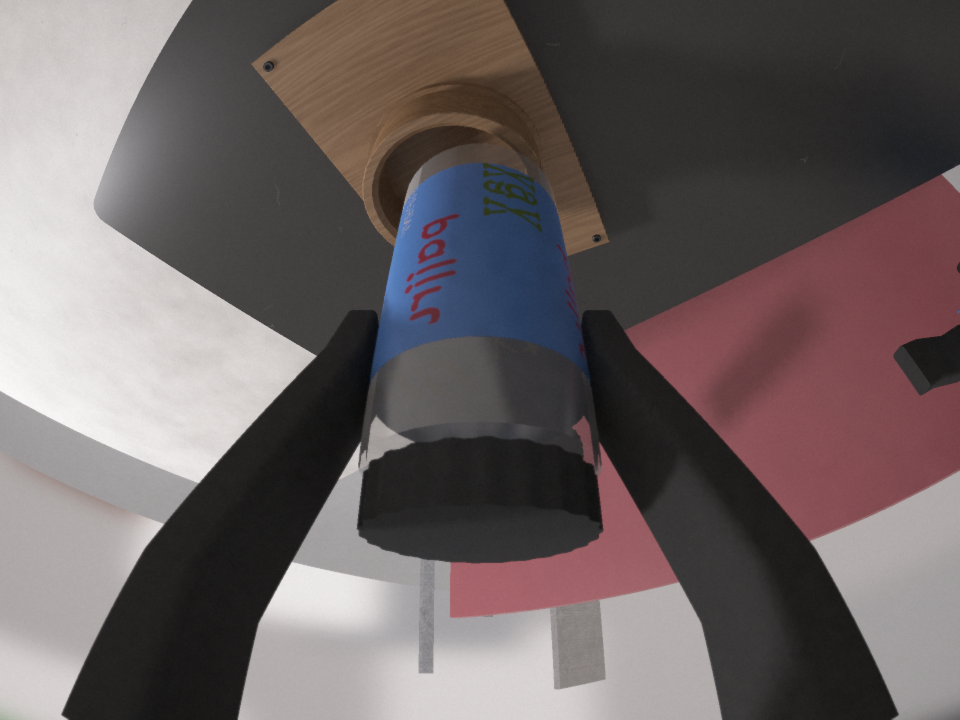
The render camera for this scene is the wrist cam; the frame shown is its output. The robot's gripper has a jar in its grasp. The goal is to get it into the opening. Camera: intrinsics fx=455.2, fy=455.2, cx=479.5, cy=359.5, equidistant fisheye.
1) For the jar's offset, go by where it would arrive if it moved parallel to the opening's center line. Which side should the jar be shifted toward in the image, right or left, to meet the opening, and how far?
Left, 9 mm
